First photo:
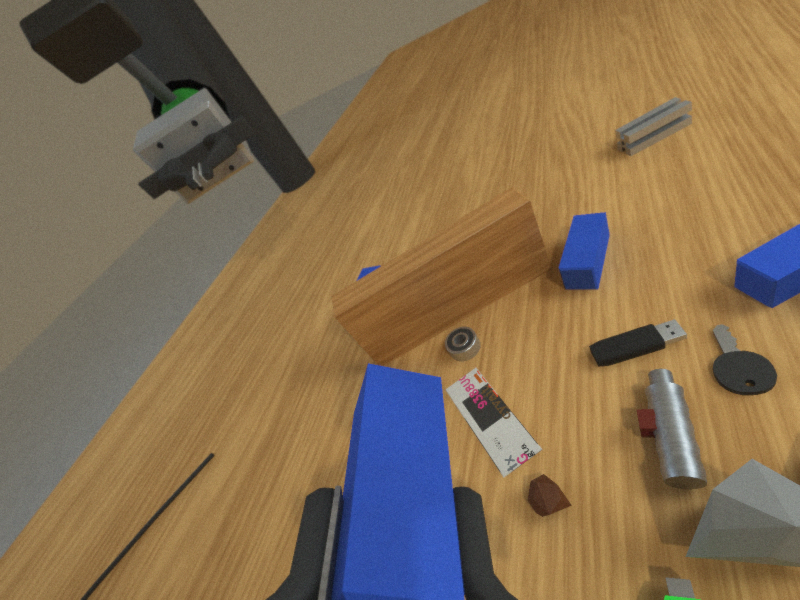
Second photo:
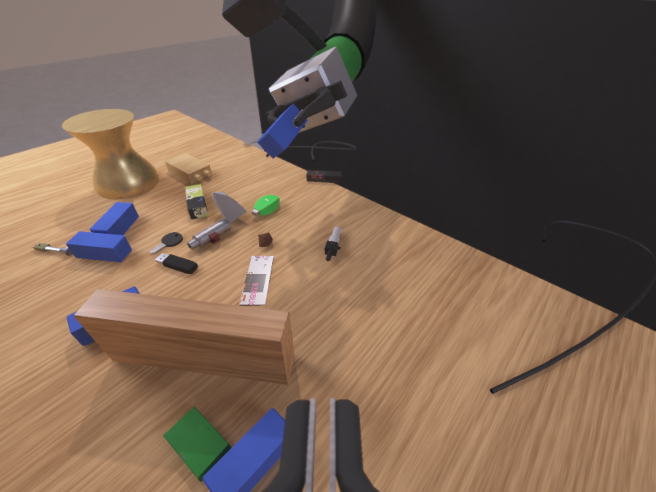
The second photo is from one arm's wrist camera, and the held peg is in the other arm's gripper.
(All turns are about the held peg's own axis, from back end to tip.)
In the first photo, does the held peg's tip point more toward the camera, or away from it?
away
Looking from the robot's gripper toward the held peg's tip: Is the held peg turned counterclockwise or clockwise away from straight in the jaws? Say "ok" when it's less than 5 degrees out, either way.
clockwise
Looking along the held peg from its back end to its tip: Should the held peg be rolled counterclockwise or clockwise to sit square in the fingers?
counterclockwise
